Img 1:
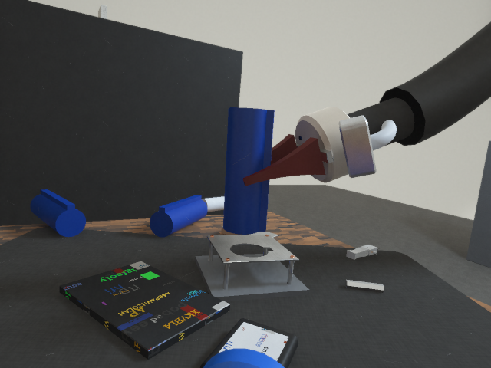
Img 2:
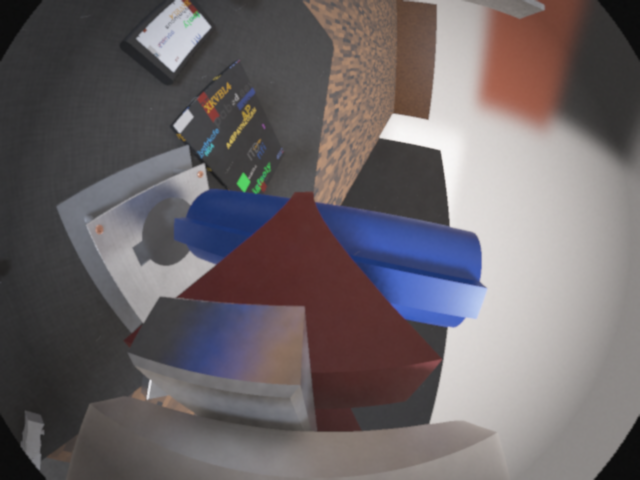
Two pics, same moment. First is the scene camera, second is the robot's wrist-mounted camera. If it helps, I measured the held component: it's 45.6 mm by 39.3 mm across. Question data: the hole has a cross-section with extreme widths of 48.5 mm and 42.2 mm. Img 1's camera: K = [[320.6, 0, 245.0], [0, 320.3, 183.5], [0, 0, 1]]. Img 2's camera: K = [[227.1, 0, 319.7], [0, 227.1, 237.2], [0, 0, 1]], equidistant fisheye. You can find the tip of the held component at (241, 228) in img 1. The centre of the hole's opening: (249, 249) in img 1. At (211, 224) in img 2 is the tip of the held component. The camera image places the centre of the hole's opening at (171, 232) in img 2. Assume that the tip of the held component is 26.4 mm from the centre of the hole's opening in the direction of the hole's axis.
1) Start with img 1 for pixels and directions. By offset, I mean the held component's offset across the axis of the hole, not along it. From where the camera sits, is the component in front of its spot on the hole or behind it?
in front
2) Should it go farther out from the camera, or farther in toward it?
Farther out from the camera, 9 mm.
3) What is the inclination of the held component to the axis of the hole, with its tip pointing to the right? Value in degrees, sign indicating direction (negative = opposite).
+2
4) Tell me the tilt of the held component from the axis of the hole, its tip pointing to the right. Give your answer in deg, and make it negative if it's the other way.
+2
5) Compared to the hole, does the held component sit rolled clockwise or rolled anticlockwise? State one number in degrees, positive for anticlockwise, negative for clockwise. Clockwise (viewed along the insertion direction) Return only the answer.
-25
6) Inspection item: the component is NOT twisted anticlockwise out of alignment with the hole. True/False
True
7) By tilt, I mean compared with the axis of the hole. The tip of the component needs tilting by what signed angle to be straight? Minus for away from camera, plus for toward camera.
+2°
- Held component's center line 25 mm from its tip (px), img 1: (242, 205)
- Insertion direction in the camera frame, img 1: [-0.08, 0.99, 0.14]
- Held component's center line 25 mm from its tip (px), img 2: (246, 233)
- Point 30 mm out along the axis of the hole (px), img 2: (201, 245)
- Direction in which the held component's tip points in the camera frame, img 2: [-0.94, -0.19, 0.29]
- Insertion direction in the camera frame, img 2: [-0.92, -0.24, 0.31]
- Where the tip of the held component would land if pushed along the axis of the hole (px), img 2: (184, 216)
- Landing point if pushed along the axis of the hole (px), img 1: (239, 251)
